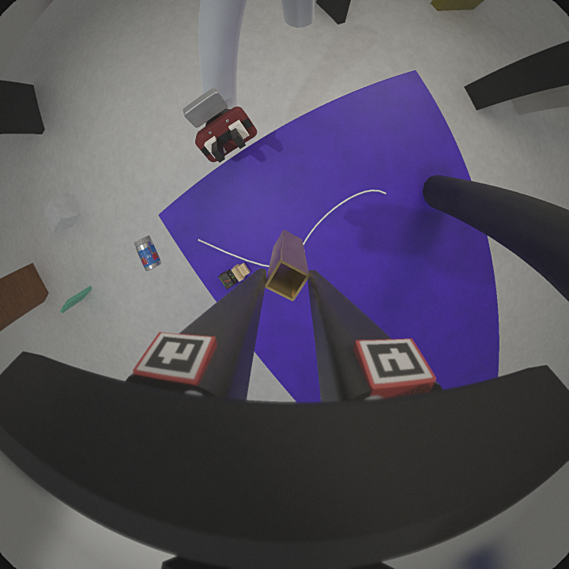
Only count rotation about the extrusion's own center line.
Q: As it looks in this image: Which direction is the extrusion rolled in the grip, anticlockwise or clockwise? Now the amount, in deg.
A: Clockwise, 28°
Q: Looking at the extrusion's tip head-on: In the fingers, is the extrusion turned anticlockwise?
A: Yes
